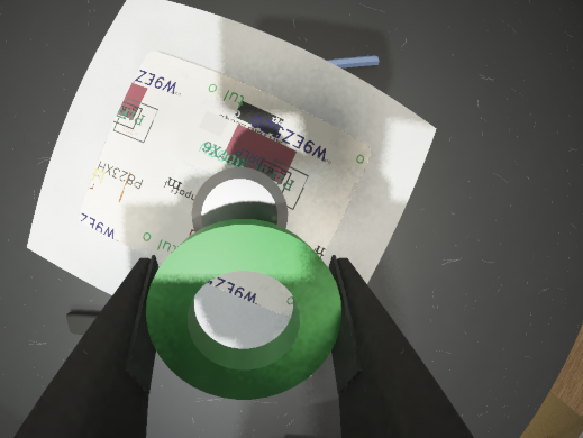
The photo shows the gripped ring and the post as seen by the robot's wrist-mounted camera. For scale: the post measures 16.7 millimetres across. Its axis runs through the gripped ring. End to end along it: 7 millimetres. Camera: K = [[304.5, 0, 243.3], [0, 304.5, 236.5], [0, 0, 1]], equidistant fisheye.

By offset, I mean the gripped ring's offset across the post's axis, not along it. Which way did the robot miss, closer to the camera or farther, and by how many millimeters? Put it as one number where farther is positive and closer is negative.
+15.5 mm

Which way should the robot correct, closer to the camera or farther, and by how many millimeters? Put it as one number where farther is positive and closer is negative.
-15.5 mm

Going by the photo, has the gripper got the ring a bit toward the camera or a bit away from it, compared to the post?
A bit away from the camera, 15.5 mm.

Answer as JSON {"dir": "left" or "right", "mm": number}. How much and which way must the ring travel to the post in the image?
{"dir": "left", "mm": 1.1}

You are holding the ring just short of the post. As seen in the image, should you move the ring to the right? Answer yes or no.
No
